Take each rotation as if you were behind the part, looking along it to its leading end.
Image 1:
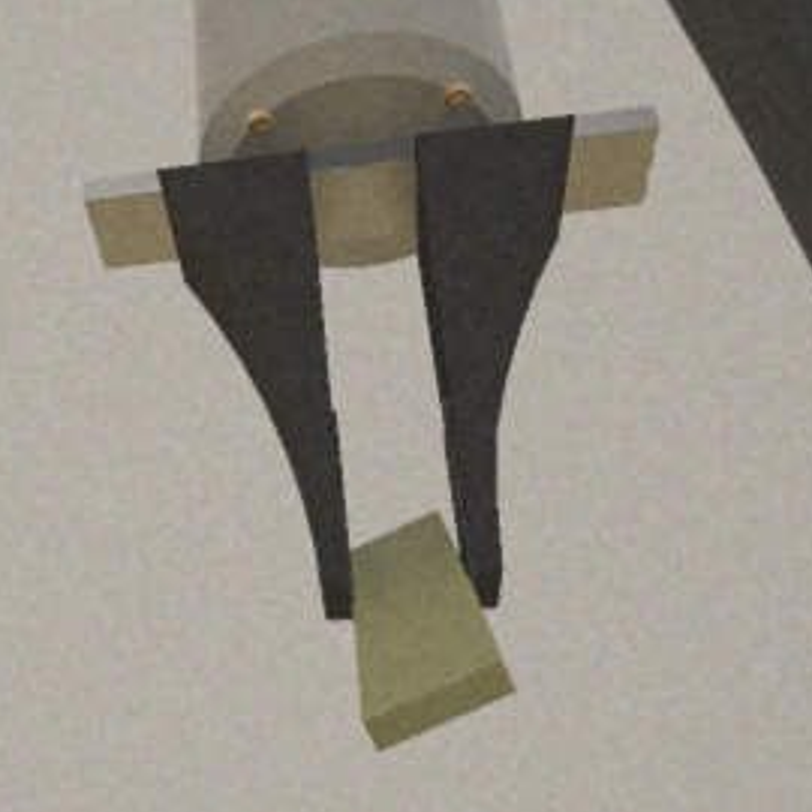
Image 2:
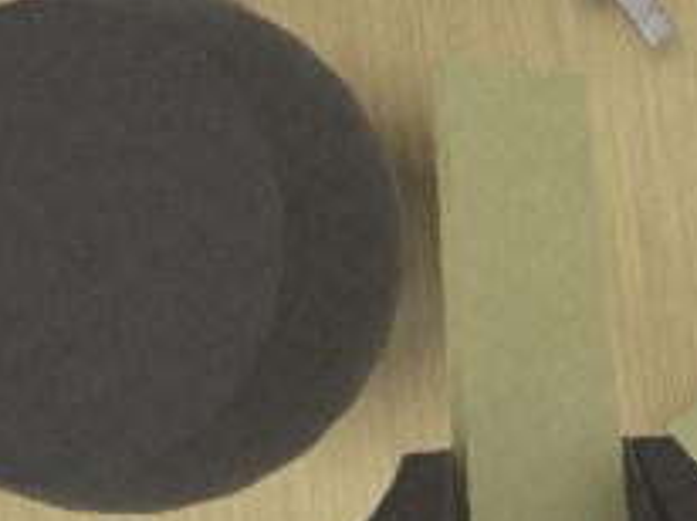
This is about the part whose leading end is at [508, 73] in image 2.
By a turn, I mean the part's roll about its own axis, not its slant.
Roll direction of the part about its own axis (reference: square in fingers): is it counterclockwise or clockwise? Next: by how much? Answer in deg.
clockwise, 21°
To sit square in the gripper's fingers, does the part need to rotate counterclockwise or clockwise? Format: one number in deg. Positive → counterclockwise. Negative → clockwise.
21
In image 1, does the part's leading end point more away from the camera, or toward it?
toward
